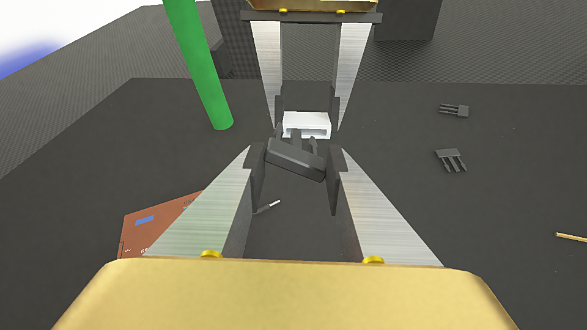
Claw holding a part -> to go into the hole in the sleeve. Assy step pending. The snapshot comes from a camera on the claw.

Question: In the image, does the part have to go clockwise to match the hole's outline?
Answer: No.
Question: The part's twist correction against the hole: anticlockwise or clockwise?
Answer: The twist correction is anticlockwise.
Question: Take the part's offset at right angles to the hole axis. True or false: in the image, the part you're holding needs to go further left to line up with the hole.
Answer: False
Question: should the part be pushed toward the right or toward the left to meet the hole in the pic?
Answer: toward the right
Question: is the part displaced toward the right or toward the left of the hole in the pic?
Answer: toward the left
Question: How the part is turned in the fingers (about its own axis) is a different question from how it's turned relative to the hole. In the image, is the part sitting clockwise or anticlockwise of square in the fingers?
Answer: clockwise
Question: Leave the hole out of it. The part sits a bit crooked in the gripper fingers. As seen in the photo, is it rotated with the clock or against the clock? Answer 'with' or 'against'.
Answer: with
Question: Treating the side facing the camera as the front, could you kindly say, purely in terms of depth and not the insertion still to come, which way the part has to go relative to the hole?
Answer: Toward the back
